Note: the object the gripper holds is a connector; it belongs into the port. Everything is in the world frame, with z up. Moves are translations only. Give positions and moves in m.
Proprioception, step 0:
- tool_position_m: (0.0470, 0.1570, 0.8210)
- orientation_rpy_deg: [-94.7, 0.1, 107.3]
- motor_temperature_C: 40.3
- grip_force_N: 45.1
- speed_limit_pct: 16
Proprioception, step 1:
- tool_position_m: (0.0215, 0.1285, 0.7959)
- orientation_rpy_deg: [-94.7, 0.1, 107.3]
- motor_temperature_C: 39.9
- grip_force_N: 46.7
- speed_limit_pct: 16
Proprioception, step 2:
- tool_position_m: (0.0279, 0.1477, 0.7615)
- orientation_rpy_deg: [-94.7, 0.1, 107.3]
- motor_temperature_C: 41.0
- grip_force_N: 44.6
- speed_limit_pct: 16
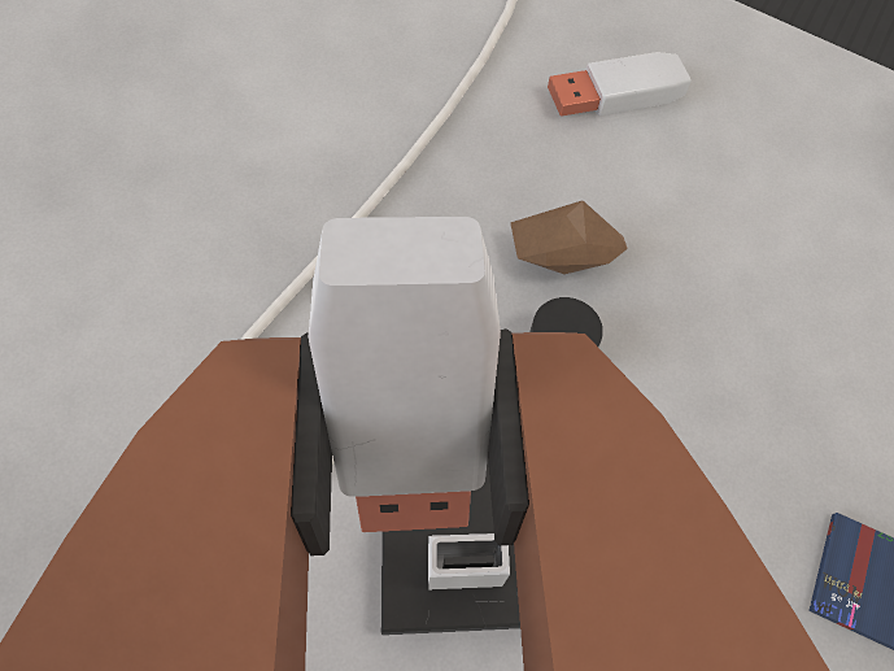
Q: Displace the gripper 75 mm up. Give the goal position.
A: (0.0279, 0.1477, 0.8365)
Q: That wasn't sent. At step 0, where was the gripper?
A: (0.0470, 0.1570, 0.8210)
